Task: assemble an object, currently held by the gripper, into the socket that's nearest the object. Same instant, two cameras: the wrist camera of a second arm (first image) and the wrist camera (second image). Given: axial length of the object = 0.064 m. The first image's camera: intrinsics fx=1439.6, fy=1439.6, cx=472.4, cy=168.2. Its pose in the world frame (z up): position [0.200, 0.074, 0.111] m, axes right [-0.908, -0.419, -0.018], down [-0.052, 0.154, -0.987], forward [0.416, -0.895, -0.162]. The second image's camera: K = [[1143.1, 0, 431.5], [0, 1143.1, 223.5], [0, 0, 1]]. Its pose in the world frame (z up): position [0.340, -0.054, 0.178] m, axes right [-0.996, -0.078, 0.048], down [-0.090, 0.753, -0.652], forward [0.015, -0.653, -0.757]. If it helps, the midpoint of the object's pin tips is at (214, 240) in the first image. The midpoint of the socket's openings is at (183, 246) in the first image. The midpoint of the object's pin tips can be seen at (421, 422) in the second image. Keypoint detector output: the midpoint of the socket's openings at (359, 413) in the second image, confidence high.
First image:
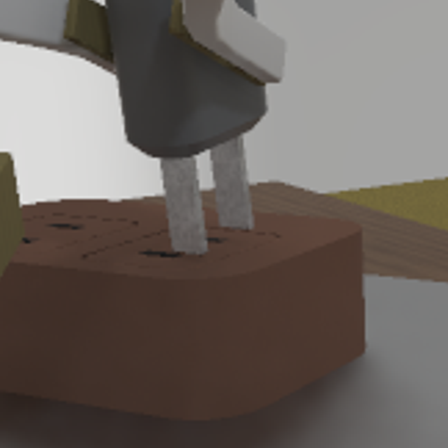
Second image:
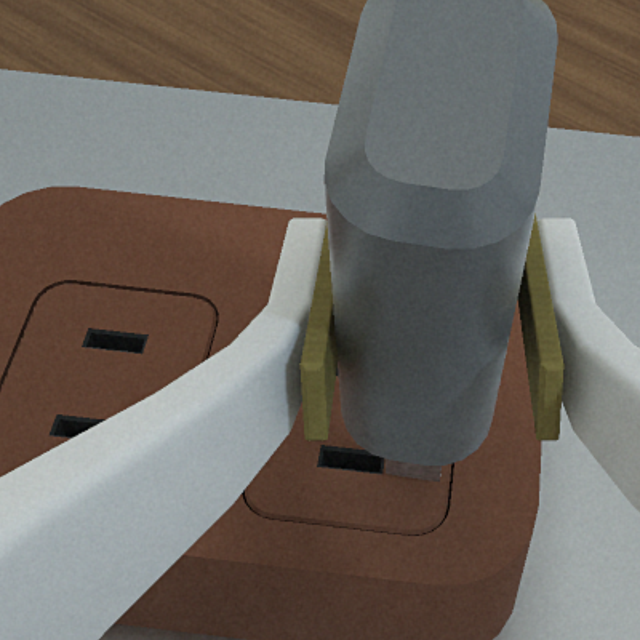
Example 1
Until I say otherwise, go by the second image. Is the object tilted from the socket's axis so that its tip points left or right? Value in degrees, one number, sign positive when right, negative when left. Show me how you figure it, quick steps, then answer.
Tip at (421, 422)
50 mm back along its center line: (439, 182)
If it were straight, that would be at (445, 118)
The difference has a component of 5.2 px left
At about 11.91 px/mm, that's 5.2 / 11.91 = 0.4 mm
Its rear end leans asin(0.4 / 50) = 0° that way
Answer: 0
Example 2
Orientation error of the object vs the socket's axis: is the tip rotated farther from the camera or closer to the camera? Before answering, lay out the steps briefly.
If it were straight, the object would be seen about 31° from end-on
It's seen about 23° from end-on
Its rear end leans 31 - 23 = 8° closer to the camera, so its tip points farther from the camera
Answer: farther
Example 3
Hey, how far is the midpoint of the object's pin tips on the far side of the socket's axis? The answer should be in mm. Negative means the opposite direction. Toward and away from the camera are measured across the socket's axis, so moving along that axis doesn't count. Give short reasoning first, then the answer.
The second image: tip at (421, 422), socket at (359, 413)
The first image: tip at (214, 240), socket at (183, 246)
Let g be the gap along the axis, d the offset away from the second image's camera, and s the offset to the right in the second image
s ≈ 7.5 mm
In the second image it looks -1.2 mm out along the axis: 0.52 g + 0.85 d - 0.04 s = -1.2
In the first image it looks 0.7 mm out along the axis: 0.98 g + 0.17 d - 0.11 s = 0.7
Solving: g = 1.9 mm, d = -2.2 mm
Answer: -2.2
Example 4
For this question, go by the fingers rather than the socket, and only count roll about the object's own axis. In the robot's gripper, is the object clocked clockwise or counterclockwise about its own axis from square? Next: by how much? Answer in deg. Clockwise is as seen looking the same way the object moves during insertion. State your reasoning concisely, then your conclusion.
Across its tip, its midline runs from (395, 418) to (447, 426)
Square in the fingers, that would run from (395, 421) to (448, 422)
So it's rolled about 8° clockwise
Answer: clockwise, 8°
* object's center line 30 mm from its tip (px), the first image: (191, 68)
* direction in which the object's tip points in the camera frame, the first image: [0.08, 0.96, 0.29]
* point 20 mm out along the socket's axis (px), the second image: (359, 315)
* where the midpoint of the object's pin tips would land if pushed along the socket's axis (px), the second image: (421, 430)
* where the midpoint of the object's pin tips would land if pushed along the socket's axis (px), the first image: (214, 251)
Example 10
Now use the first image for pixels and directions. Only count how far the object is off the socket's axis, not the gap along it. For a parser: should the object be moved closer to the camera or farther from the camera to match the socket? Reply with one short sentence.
It should be moved farther from the camera.
